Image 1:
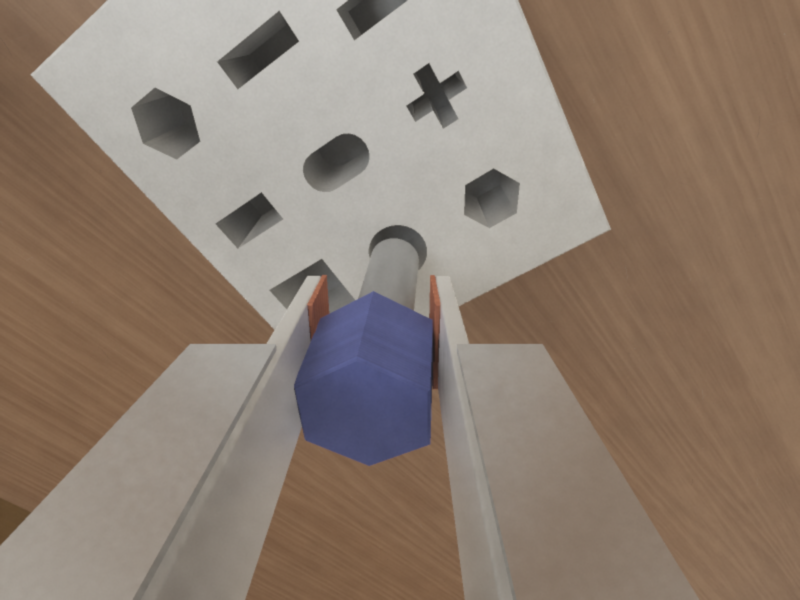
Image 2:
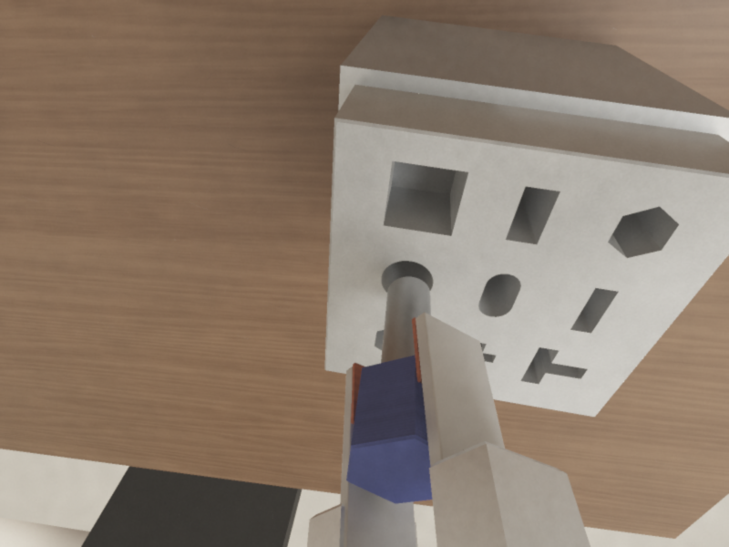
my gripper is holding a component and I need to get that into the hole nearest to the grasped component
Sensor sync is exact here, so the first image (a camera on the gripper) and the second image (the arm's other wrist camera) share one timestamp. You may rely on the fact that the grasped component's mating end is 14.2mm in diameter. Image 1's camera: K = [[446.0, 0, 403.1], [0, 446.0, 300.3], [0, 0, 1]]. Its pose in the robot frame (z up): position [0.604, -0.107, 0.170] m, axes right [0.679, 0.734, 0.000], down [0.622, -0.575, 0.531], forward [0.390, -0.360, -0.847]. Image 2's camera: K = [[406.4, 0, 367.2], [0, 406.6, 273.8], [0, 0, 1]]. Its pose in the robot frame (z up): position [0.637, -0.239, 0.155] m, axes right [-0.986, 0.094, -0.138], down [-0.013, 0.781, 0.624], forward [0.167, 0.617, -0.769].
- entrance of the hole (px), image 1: [397, 252]
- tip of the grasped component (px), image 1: [394, 260]
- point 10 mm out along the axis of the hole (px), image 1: [397, 267]
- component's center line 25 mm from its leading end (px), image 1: [385, 306]
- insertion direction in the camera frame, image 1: [0.00, -0.53, 0.85]
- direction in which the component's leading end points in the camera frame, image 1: [0.07, -0.53, 0.84]
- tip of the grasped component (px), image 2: [408, 294]
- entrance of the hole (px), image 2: [406, 281]
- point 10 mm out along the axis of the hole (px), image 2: [405, 301]
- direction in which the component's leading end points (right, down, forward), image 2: [0.10, -0.58, 0.81]
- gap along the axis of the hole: 6.7 mm
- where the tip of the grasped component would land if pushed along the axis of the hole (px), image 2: [409, 281]
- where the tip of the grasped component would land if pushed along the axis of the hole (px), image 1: [395, 250]

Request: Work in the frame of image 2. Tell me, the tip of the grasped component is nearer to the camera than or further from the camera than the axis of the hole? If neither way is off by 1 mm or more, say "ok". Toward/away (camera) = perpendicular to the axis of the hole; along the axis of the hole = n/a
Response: ok

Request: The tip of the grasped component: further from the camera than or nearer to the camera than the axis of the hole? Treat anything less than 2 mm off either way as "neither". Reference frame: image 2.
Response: neither

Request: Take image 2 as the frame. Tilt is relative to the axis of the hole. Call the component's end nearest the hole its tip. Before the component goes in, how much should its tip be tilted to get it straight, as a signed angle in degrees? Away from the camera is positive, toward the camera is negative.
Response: -4°

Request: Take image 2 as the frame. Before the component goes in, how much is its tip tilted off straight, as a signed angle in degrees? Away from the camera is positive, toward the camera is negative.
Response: +4°

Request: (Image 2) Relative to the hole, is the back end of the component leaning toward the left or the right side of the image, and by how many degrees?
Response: Toward the right side, 2 degrees

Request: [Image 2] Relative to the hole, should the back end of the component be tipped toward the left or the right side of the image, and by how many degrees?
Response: Toward the left side, 2 degrees
